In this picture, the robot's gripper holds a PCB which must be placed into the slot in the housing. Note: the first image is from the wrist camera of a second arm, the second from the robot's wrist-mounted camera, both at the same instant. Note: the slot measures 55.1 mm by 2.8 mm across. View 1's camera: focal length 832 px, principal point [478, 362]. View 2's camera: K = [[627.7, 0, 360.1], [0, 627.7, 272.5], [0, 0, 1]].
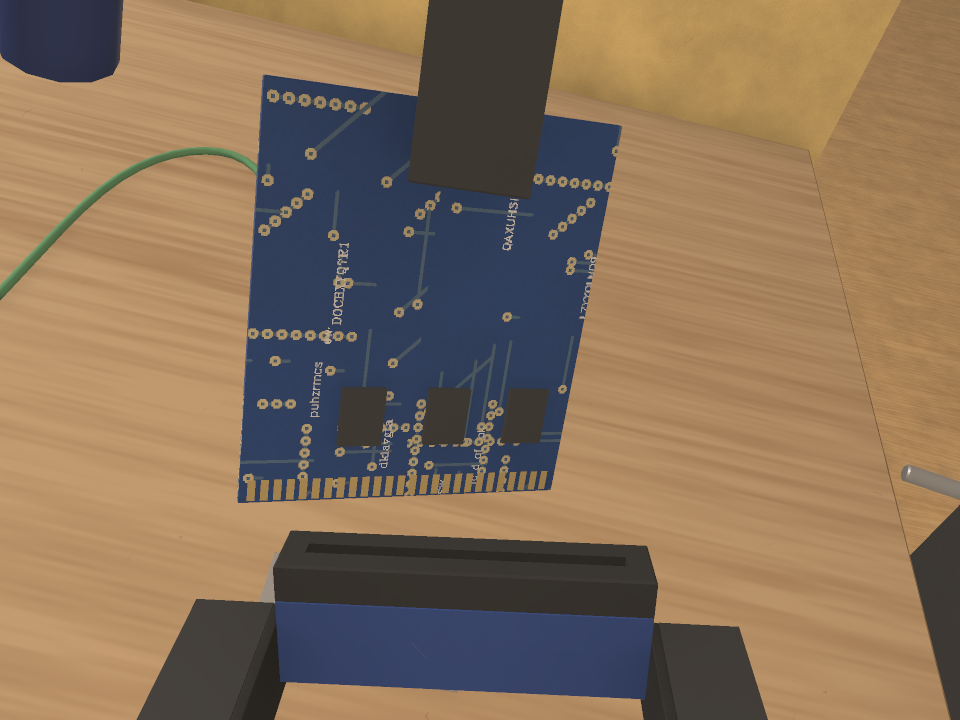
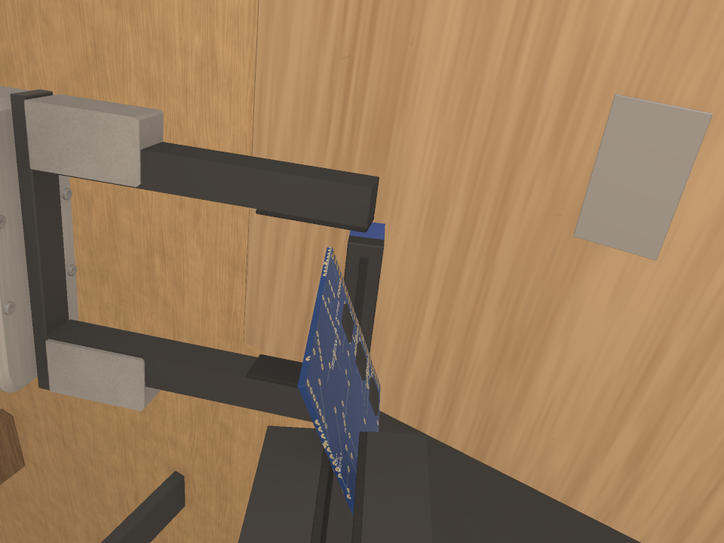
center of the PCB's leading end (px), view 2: [355, 320]
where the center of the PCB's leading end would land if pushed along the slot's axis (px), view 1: [404, 553]
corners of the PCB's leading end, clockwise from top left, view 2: [327, 249], [332, 248], [379, 383], [375, 384]
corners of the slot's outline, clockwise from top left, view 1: [308, 543], [625, 557], [627, 566], [305, 552]

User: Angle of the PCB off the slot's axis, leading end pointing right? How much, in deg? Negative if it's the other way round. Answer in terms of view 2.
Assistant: -1

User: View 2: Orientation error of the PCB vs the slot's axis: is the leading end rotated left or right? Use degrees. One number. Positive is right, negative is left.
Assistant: -1
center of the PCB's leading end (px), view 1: [404, 494]
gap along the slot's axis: 11.4 mm

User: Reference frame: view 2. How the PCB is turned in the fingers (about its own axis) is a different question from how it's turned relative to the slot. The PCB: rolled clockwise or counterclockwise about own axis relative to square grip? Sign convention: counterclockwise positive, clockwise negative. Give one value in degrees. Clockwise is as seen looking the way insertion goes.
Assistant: 18
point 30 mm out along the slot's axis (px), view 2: [349, 381]
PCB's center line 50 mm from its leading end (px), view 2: [343, 434]
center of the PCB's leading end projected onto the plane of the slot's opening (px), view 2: [357, 304]
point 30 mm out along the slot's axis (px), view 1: [470, 392]

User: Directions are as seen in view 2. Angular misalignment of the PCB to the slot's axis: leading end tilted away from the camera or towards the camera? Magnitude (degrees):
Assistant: towards, 7°

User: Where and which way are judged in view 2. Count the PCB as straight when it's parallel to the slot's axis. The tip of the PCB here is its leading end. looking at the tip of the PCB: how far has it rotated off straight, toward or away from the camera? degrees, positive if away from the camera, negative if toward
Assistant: -7°
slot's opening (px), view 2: [355, 333]
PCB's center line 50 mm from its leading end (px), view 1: [444, 195]

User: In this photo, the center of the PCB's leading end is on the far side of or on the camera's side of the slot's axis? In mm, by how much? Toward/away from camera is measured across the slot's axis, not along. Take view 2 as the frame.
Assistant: camera's side, 10.6 mm

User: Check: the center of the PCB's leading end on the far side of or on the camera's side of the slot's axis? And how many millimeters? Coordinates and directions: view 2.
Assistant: camera's side, 10.6 mm

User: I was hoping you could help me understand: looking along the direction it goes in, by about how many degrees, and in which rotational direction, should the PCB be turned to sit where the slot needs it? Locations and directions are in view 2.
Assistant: 22° clockwise
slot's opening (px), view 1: [466, 554]
